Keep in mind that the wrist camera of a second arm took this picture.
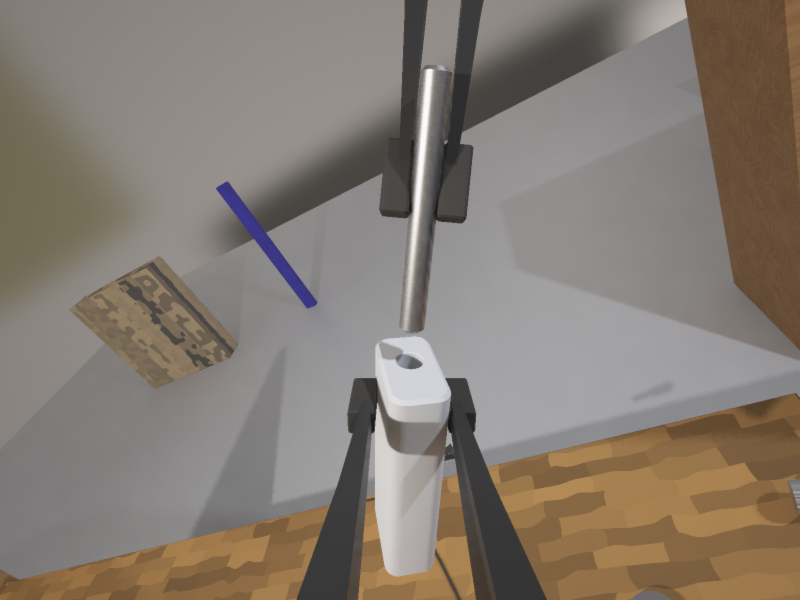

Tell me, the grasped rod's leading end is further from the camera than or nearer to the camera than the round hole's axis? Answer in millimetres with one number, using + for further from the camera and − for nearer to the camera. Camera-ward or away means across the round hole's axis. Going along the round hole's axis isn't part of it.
1.8

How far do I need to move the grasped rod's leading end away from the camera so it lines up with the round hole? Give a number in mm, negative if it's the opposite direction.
-1.8

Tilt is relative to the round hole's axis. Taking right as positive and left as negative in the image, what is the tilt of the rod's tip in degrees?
-2.6°

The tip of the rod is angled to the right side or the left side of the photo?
It is angled to the left side.

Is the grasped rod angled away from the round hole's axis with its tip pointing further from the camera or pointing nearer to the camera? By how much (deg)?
Nearer, 7.0 deg
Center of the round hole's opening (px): [409, 360]
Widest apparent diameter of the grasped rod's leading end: 18 px
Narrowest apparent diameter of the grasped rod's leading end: 8 px
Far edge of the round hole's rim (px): [410, 352]
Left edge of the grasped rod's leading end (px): [402, 329]
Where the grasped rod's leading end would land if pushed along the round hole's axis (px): [410, 357]
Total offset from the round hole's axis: 1.8 mm
